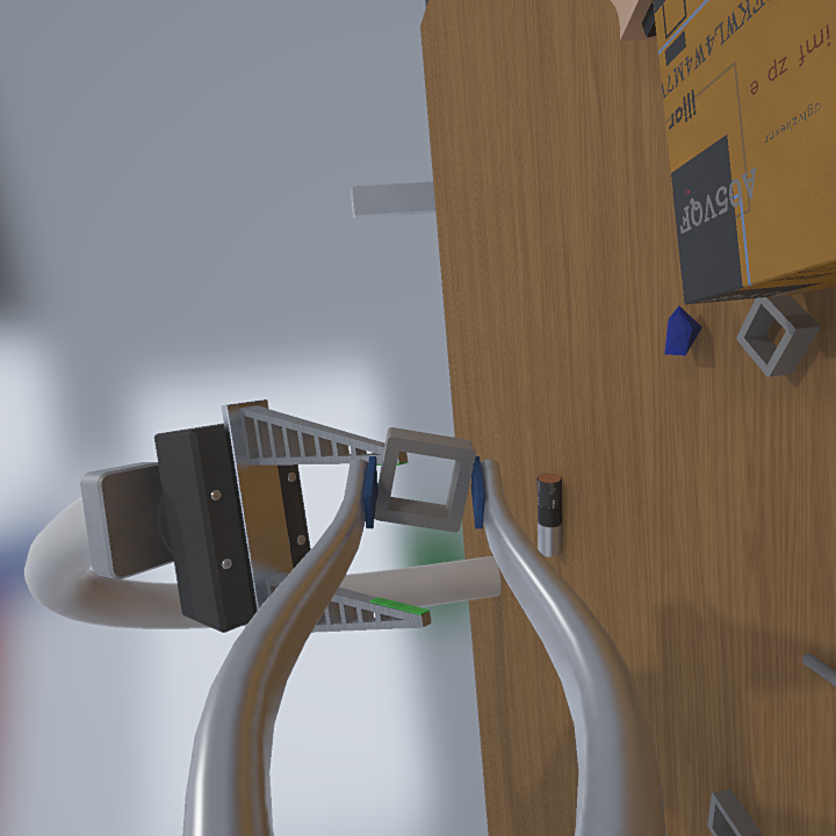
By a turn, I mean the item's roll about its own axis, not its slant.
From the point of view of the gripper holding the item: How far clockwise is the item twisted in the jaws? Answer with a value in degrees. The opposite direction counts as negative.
+11

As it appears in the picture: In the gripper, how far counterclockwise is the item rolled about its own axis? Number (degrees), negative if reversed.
-11
